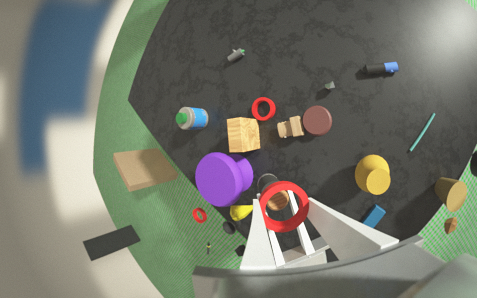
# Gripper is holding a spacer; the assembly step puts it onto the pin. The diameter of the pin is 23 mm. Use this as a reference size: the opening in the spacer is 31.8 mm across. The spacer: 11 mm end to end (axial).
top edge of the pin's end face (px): (278, 190)
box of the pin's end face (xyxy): [268, 190, 287, 209]
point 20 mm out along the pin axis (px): (281, 206)

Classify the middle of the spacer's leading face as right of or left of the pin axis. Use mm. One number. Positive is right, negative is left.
1
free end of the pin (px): (277, 200)
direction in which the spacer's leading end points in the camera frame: [0.05, 0.00, 1.00]

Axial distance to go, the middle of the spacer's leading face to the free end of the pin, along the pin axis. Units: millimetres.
Unclear from this far: probably 14 to 33 mm. A closer look would help.
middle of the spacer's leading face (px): (281, 204)
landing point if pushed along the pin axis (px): (278, 199)
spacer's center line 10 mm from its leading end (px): (284, 208)
